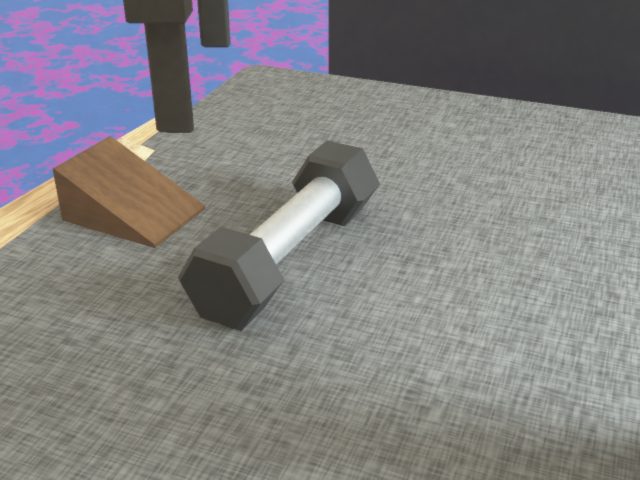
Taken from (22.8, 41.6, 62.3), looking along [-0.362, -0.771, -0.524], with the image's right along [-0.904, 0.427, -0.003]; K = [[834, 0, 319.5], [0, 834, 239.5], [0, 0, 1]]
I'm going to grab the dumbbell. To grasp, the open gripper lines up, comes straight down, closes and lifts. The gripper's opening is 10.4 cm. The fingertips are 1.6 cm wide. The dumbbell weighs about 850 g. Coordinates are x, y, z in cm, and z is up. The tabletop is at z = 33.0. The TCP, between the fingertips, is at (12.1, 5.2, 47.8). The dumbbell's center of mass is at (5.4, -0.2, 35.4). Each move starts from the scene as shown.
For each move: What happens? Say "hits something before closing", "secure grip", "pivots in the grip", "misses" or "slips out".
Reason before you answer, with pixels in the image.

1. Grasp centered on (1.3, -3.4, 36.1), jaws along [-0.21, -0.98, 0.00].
Open fingertips: (308, 149) and (344, 219)
Their height above the table: 3.1 cm
Way in: clear.
The fingers overlap it by 1.7 cm from their tips.
They meet a corner or a slope.
That's too steep for friction to hold.
Answer: slips out

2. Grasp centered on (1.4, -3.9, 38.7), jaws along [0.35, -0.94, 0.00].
Open fingertips: (266, 122) and (379, 169)
Their height above the table: 5.7 cm
Way in: clear.
Between the pads: nothing. They close 0.9 cm short of it.
Answer: misses
